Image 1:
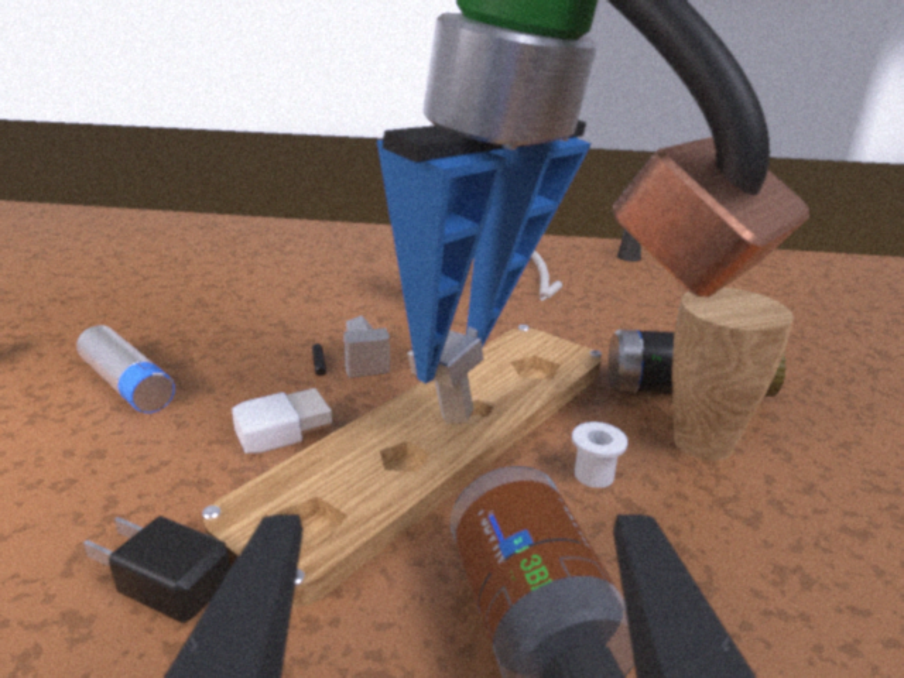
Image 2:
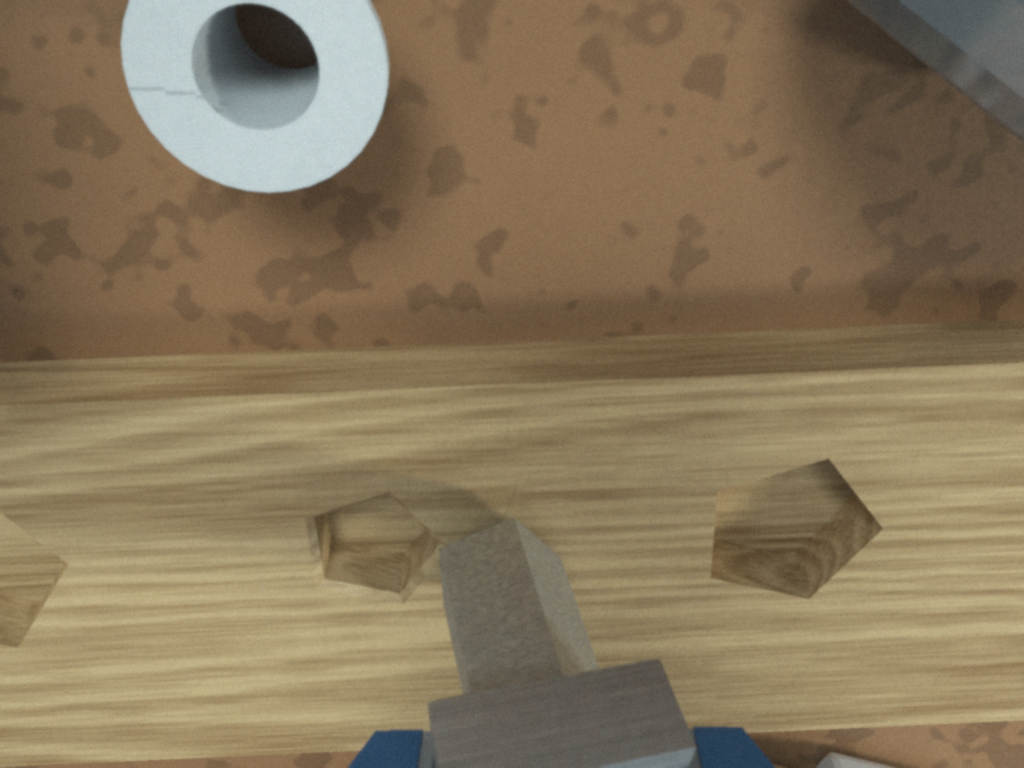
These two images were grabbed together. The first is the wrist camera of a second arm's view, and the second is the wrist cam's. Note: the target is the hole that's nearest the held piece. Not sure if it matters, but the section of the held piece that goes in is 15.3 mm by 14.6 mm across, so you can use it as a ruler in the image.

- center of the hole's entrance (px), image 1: (477, 407)
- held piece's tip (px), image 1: (457, 414)
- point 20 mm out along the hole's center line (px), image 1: (479, 370)
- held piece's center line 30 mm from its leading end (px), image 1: (446, 360)
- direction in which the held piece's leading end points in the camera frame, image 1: [0.15, 0.84, 0.52]
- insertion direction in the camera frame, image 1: [-0.03, 0.89, 0.45]
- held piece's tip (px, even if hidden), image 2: (494, 564)
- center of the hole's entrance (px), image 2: (373, 551)
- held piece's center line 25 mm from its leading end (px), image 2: (541, 736)
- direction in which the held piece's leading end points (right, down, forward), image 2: [-0.21, -0.57, 0.79]
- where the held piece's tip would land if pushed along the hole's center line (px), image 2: (493, 548)
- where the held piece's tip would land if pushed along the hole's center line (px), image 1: (457, 420)
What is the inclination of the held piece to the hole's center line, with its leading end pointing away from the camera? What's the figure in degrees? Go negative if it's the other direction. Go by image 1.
+5.6
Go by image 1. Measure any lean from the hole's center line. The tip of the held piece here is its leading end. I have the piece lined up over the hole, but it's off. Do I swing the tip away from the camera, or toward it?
Toward the camera.
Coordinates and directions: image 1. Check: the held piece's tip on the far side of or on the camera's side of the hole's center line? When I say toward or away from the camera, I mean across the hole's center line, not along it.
camera's side
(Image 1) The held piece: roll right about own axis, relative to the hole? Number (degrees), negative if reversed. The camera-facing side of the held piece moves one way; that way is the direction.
0.0
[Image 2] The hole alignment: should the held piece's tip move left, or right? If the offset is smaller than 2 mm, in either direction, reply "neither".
left
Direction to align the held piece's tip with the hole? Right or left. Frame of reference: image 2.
left
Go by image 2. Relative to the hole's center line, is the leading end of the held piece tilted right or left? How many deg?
left, 10.9 degrees
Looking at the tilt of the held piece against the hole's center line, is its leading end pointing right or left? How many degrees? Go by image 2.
left, 10.9 degrees
